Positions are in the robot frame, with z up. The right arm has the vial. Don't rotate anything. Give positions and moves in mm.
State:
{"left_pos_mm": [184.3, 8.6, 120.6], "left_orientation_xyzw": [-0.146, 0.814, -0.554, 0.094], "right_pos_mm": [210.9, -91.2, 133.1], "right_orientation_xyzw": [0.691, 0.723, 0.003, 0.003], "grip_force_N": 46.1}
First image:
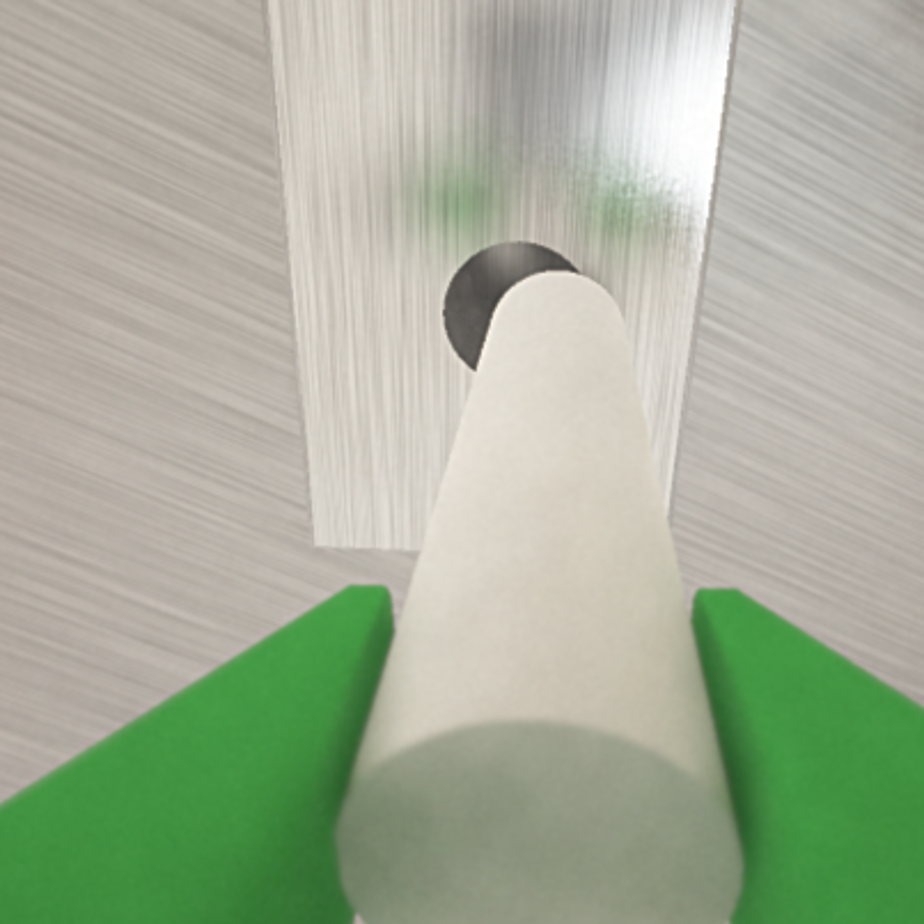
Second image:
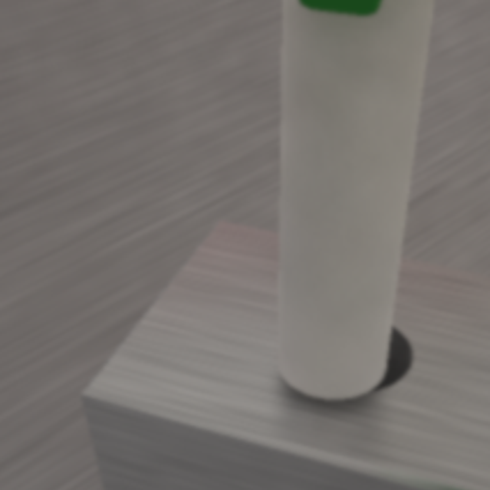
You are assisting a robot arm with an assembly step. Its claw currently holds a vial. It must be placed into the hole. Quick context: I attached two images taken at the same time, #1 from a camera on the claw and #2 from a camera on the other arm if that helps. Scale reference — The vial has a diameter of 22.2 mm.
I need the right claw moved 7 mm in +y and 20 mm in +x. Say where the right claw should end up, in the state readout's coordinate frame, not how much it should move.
[230.9, -84.2, 133.1]
